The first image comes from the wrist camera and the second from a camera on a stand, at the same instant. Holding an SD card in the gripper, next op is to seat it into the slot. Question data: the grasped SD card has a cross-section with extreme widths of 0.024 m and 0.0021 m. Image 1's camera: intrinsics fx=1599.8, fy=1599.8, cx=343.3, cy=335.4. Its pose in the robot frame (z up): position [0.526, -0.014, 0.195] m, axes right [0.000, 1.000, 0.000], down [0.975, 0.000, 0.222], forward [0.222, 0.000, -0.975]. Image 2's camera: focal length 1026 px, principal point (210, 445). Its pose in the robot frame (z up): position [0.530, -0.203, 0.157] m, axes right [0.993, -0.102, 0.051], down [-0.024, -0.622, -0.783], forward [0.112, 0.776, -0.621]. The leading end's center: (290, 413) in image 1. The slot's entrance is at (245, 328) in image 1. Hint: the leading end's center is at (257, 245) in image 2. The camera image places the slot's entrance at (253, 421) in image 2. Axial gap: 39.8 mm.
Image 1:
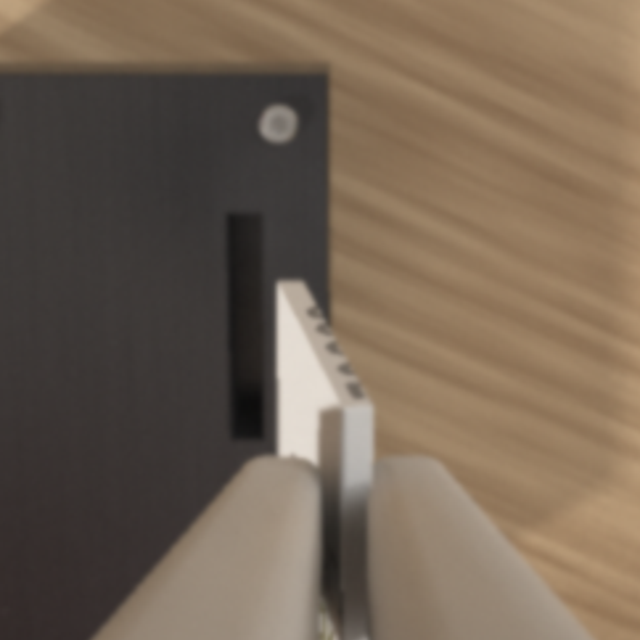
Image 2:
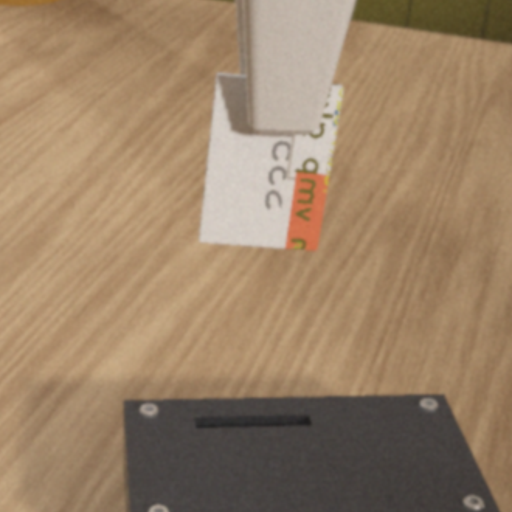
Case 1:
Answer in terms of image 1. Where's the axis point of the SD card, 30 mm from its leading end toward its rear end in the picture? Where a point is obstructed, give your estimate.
(351, 559)
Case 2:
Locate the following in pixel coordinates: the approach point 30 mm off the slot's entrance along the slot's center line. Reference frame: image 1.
(226, 398)
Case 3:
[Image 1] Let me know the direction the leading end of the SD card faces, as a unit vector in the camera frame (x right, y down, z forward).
[-0.17, -0.29, 0.94]
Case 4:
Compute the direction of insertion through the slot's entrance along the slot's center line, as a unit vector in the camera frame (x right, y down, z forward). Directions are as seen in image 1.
[0.00, -0.22, 0.97]
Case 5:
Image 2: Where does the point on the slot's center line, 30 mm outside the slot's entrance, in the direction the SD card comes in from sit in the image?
(264, 303)
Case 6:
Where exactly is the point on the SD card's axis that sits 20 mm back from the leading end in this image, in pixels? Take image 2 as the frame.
(271, 144)
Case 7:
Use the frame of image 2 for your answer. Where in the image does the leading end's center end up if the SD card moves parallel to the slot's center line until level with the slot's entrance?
(243, 404)
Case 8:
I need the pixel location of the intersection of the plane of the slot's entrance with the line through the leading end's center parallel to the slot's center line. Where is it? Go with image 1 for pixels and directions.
(301, 317)
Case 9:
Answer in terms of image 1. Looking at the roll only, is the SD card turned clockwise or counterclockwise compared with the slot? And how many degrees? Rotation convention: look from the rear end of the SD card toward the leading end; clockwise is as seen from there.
0°
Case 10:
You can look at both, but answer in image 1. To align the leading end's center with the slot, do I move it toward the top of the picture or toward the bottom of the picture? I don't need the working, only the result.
Down
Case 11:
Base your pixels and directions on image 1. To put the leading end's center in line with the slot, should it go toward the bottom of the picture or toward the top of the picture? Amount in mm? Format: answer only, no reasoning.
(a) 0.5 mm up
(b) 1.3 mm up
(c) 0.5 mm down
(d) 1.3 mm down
d
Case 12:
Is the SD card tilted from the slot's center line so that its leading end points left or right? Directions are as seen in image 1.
Left
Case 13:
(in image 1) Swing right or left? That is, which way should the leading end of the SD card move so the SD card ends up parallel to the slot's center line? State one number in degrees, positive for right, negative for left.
10
